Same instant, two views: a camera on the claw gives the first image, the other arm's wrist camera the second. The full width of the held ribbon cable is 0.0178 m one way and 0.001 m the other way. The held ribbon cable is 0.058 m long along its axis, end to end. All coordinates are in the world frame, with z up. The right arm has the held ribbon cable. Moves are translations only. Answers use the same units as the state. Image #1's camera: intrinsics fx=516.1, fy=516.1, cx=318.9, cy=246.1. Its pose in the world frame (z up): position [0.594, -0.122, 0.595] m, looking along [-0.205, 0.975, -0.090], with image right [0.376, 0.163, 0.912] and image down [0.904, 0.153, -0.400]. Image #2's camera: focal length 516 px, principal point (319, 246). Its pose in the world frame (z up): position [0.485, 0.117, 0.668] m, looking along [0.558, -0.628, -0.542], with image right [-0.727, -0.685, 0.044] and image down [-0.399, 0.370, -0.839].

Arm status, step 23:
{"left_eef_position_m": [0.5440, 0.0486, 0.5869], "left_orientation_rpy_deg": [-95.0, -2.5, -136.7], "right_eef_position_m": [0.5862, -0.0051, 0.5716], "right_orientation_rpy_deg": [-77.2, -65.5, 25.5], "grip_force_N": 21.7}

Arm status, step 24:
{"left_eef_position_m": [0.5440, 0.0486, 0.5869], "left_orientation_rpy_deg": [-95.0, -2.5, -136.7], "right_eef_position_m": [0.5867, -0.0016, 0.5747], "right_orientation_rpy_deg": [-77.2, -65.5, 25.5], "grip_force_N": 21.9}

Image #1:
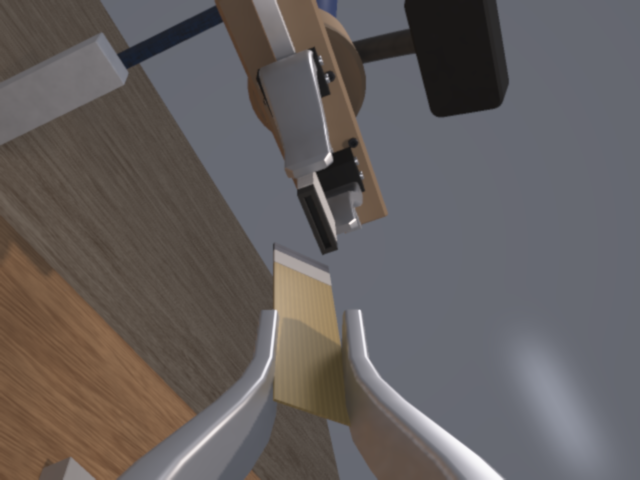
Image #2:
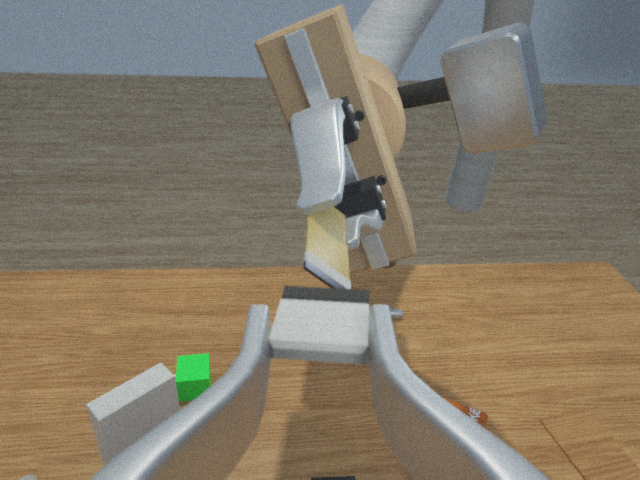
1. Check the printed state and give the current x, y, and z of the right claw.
[0.5867, -0.0016, 0.5747]
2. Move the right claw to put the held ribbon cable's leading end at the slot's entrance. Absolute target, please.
[0.5770, 0.0100, 0.5820]
